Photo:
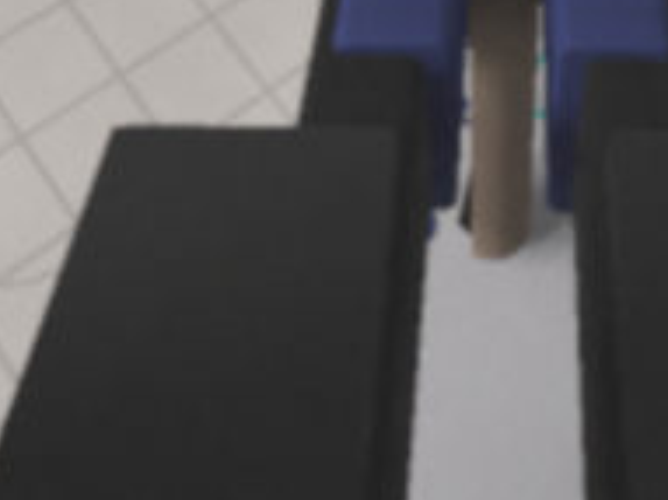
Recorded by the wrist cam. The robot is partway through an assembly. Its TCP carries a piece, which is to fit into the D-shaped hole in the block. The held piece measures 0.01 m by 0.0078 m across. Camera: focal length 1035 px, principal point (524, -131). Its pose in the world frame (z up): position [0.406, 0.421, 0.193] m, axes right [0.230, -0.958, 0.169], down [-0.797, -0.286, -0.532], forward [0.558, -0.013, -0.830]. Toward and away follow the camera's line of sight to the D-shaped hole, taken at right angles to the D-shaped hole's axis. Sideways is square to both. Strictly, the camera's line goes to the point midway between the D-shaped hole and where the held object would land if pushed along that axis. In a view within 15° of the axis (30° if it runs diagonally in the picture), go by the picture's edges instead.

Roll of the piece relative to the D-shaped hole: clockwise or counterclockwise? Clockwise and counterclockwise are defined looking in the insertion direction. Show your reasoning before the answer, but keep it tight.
Across its leading end, its midline runs from (465, 227) to (521, 228)
Matched to the D-shaped hole, that would run from (466, 223) to (521, 233)
So it's rolled about 10° counterclockwise
Answer: Counterclockwise
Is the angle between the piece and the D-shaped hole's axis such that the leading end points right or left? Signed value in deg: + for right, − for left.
15
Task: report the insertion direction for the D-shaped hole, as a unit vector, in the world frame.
[0.00, 0.00, -1.00]
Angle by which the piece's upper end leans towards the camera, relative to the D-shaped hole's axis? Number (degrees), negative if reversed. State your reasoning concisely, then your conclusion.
Leading end at (493, 228)
30 mm back along its center line: (495, 92)
If it were straight, that would be at (531, 164)
The difference has a component of 48.1 px away from the camera
At about 8.12 px/mm, that's 48.1 / 8.12 = 5.9 mm
Its upper end leans asin(5.9 / 30) = 11° that way, so its leading end points towards the camera
Answer: -11
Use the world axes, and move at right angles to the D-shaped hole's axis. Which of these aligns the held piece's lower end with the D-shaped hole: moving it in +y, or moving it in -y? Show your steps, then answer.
Move right ≈ -2.8 mm, along [-0.26, -0.97, 0.00]
Move away from the camera ≈ 3.7 mm, along [0.97, -0.26, 0.00]
y: -2.8 × -0.97 + 3.7 × -0.26 = 1.8 mm
Answer: +y
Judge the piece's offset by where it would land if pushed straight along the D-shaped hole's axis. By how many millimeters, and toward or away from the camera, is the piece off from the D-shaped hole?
3.7 mm toward the camera.
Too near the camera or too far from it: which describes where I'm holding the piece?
Too near the camera.
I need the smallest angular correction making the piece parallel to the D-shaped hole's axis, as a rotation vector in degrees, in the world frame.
[12, -15, 0]
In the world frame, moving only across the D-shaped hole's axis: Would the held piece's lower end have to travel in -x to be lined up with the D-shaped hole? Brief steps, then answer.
Move right ≈ -2.8 mm, along [-0.26, -0.97, 0.00]
Move away from the camera ≈ 3.7 mm, along [0.97, -0.26, 0.00]
x: -2.8 × -0.26 + 3.7 × 0.97 = 4.3 mm
Answer: No
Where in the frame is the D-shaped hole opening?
(488, 198)
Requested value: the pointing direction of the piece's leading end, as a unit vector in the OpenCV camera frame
[-0.02, 0.77, 0.64]
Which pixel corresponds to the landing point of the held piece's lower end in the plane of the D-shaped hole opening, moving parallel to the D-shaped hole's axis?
(492, 231)
